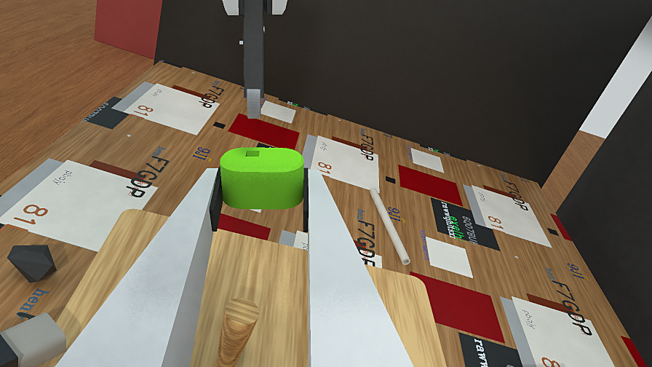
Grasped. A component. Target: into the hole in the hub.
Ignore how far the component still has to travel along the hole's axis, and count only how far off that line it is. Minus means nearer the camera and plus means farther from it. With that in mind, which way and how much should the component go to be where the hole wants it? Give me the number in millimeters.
+3.8 mm
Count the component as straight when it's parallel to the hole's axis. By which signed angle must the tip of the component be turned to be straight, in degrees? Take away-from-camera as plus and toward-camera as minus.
+12°
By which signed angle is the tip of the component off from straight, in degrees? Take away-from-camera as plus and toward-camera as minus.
-12°
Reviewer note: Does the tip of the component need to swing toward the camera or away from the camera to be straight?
The tip needs to swing 12° away from the camera.
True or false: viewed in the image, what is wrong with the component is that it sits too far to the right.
True
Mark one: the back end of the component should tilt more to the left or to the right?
left
